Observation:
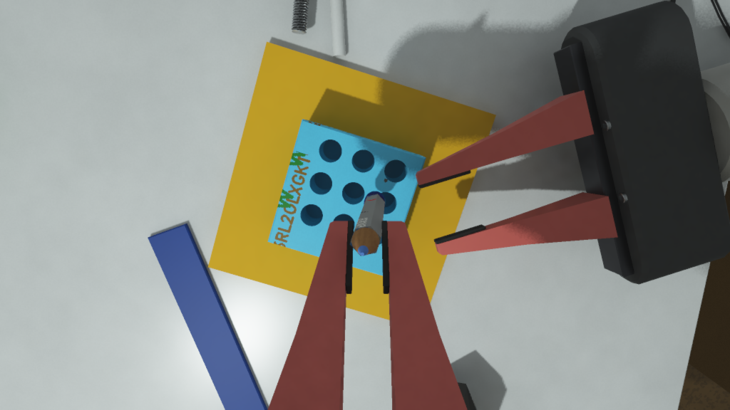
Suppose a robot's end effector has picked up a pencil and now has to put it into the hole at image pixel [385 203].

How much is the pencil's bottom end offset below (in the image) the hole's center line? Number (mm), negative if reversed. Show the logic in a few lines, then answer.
Leading end at (375, 200), hole at (385, 203)
Gap along the axis ≈ 11.2 mm
Pushed straight in, it lands at (374, 197)
Its miss has a component of 5.8 px toward the top of the picture
Scale that way ≈ 1.98 px/mm
Offset = 5.8 / 1.98 = 2.9 mm
=> -2.9
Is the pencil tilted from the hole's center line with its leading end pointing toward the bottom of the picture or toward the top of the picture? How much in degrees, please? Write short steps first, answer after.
Leading end at (375, 200)
50 mm back along its center line: (370, 222)
If it were straight, that would be at (377, 222)
The difference has a component of 0.0 px toward the top of the picture
At about 2.7 px/mm, that's 0.0 / 2.7 = 0.0 mm
Its tail end leans asin(0.0 / 50) = 0° that way
=> 0 deg
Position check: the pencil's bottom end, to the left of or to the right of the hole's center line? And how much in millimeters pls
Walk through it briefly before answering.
Leading end at (375, 200), hole at (385, 203)
Gap along the axis ≈ 11.2 mm
Pushed straight in, it lands at (374, 197)
Its miss has a component of 10.8 px to the left
Scale that way ≈ 2.01 px/mm
Offset = 10.8 / 2.01 = 5.4 mm
=> Left, 5.4 mm
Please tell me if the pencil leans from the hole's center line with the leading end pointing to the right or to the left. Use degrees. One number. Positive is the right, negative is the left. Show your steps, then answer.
Leading end at (375, 200)
50 mm back along its center line: (370, 222)
If it were straight, that would be at (377, 222)
The difference has a component of 7.3 px to the left
At about 2.76 px/mm, that's 7.3 / 2.76 = 2.6 mm
Its tail end leans asin(2.6 / 50) = 3° that way, so its leading end points to the right
=> 3
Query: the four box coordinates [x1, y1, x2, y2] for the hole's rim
[374, 192, 396, 214]
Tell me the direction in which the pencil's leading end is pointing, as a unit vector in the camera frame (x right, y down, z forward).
[0.05, -0.16, 0.99]
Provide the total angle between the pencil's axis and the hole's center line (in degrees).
3 deg
